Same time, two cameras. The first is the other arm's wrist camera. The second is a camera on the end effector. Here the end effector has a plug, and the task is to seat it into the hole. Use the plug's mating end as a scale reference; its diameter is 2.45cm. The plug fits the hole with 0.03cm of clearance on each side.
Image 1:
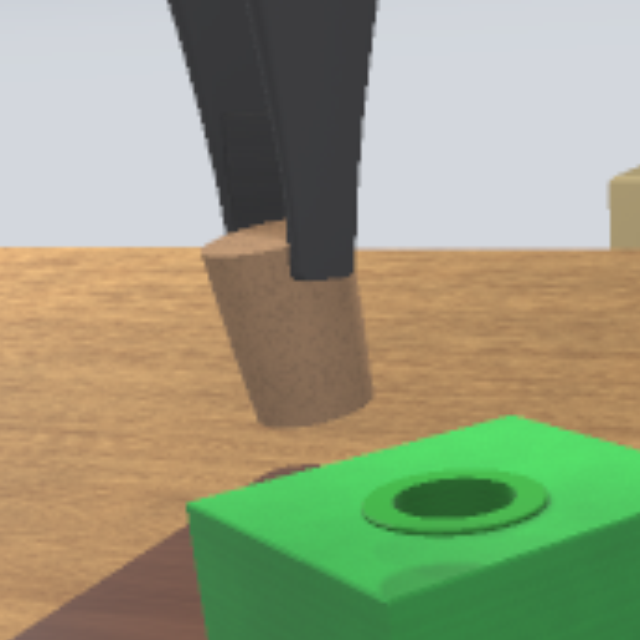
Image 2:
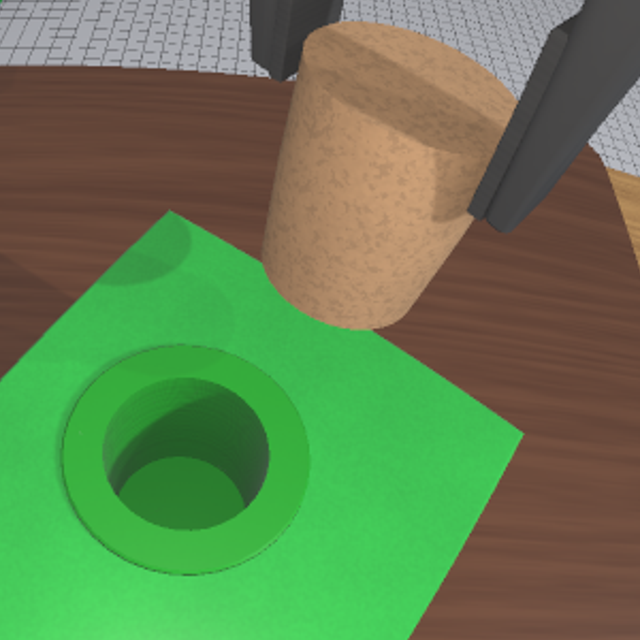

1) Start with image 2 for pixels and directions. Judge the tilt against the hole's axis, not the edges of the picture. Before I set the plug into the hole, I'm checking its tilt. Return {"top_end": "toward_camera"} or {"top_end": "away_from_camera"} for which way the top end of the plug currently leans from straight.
{"top_end": "away_from_camera"}
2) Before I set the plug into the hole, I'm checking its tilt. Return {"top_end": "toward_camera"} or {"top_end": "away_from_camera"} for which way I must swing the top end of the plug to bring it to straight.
{"top_end": "toward_camera"}
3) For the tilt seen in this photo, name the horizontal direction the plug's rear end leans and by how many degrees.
Right, 4°
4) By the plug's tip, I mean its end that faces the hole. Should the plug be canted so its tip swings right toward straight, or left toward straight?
Right
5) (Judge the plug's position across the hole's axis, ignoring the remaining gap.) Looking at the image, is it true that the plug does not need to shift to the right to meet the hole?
Yes
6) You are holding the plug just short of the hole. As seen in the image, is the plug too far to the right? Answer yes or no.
Yes
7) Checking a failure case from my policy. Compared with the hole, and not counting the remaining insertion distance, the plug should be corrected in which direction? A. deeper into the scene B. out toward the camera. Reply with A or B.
B
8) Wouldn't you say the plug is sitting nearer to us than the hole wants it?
No
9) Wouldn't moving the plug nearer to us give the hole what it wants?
Yes
